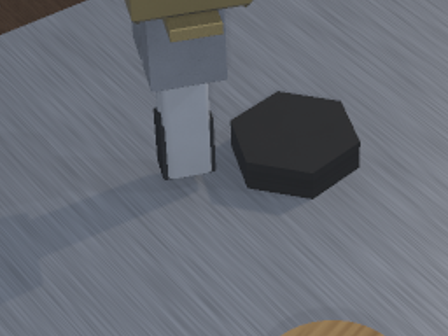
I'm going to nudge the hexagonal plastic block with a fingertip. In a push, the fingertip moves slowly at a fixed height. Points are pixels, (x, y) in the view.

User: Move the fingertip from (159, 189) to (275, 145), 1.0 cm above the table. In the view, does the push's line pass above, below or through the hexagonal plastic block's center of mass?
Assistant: Through it

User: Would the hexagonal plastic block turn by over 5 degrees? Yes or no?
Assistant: No
